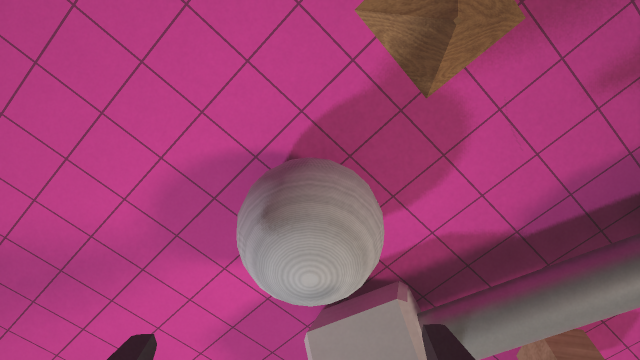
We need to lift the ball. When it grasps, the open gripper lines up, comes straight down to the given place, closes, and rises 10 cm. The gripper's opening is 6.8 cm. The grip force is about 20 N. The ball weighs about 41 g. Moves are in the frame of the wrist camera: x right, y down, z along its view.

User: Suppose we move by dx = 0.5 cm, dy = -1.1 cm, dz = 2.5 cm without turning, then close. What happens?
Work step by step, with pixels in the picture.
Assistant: Open fingertips: [202, 272] and [418, 265]
Their height above the table: 4.3 cm
Way in: clear.
The fingers overlap it by 0.8 cm from their tips.
They meet a corner or a slope.
That's too steep for friction to hold.
Answer: It slips out of the fingers as they lift.

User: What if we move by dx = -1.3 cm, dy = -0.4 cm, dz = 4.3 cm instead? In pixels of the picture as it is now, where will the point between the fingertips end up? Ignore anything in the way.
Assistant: [262, 278]

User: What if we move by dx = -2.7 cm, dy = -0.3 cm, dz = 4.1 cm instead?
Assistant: [220, 282]
